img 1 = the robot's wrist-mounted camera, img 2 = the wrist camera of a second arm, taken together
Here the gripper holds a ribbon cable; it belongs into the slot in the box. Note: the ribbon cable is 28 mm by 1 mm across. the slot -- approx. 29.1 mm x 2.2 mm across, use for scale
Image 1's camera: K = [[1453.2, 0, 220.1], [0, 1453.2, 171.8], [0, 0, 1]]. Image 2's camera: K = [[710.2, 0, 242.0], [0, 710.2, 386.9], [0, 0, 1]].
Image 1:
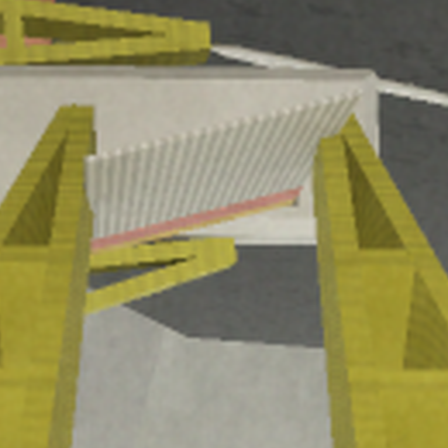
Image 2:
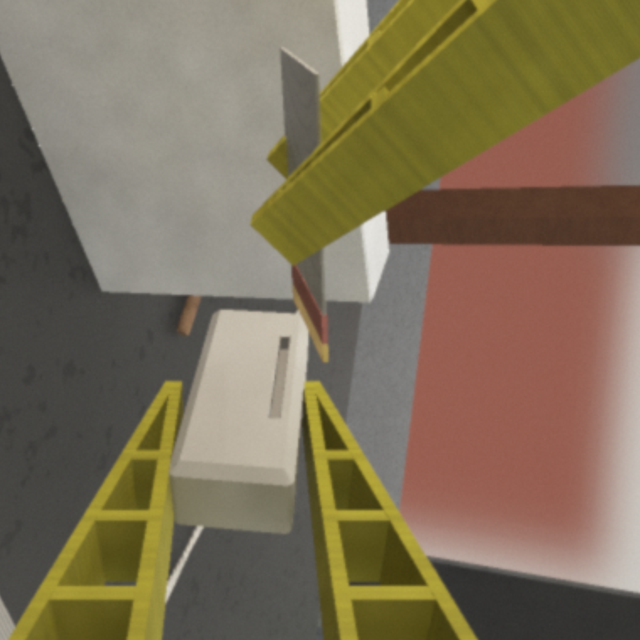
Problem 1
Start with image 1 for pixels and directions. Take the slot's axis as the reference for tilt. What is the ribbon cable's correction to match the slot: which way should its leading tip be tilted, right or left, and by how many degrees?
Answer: Right, 4.5 degrees

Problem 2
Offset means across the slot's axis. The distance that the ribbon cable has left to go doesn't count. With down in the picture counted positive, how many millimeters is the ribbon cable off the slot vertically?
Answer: 5.8 mm

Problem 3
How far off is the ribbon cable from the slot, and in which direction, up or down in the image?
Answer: 5.8 mm down

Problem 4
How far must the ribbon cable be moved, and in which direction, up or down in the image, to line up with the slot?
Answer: 5.8 mm up

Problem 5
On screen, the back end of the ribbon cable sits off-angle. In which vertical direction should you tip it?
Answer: Down

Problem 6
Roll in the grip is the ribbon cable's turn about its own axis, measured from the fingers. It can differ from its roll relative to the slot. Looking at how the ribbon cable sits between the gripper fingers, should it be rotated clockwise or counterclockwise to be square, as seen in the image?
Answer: Clockwise

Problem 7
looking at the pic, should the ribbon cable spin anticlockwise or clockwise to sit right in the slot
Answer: clockwise
